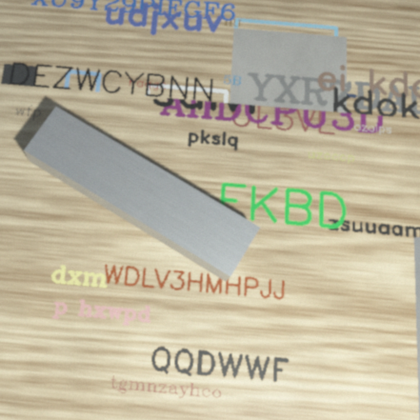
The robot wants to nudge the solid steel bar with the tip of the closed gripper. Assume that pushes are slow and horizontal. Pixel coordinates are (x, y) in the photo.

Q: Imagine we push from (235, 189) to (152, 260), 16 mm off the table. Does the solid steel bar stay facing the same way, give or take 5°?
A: No
